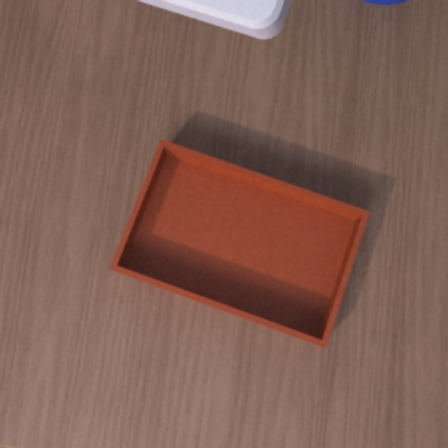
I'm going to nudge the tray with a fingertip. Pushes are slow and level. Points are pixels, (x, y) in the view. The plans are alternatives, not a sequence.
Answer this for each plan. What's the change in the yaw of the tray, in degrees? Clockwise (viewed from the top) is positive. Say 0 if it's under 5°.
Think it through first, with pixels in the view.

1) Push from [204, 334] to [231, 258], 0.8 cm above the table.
Center of mass: [239, 243]
Looking along the push, its line passes 0.2 cm left of the center of mass.
That leaves almost no lever to turn it.
Answer: 0

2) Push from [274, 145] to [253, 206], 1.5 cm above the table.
Center of mass: [239, 243]
The line of the push goes through the center of mass.
That leaves almost no lever to turn it.
Answer: 0

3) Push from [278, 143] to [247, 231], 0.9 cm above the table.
Center of mass: [239, 243]
Looking along the push, its line passes 0.2 cm left of the center of mass.
That leaves almost no lever to turn it.
Answer: 0

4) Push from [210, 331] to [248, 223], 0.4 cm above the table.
Center of mass: [239, 243]
Looking along the push, its line passes 0.1 cm right of the center of mass.
That leaves almost no lever to turn it.
Answer: 0

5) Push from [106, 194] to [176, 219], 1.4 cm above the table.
Center of mass: [239, 243]
The line of the push goes through the center of mass.
That leaves almost no lever to turn it.
Answer: 0
